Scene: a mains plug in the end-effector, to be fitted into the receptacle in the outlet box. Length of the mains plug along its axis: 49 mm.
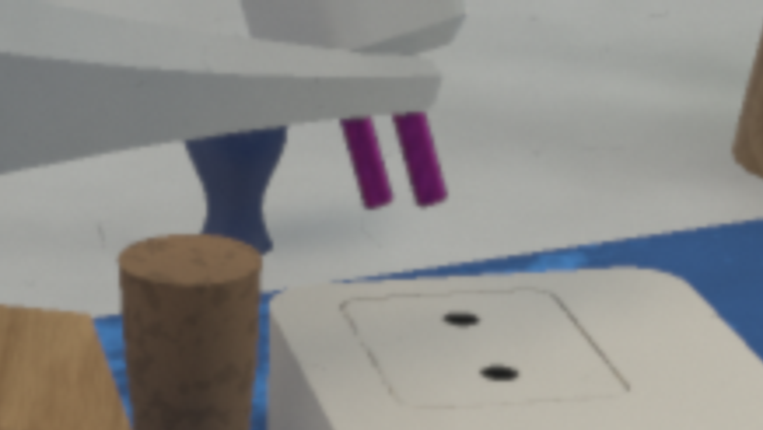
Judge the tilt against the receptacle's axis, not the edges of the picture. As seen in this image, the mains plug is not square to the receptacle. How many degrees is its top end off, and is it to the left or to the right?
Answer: 18.7 degrees, to the left

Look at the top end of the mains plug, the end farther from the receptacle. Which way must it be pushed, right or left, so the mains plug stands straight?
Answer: Right

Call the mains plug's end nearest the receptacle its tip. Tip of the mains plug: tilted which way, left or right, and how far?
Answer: 18.7° to the right

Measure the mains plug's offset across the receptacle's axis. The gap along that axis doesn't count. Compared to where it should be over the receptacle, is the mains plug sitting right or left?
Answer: left

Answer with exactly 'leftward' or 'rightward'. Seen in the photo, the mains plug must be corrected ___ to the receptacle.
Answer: rightward

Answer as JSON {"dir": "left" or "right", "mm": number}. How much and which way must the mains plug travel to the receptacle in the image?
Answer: {"dir": "right", "mm": 10.9}

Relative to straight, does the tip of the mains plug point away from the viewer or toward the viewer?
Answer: toward

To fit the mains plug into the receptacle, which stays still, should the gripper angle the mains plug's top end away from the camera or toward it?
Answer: Angle the top end 12.5 degrees toward the camera.

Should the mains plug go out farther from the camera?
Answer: No

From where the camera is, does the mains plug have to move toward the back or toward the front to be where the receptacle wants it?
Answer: front

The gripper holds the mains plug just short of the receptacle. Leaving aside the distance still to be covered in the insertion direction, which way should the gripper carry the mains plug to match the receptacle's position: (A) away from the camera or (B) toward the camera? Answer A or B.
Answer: B
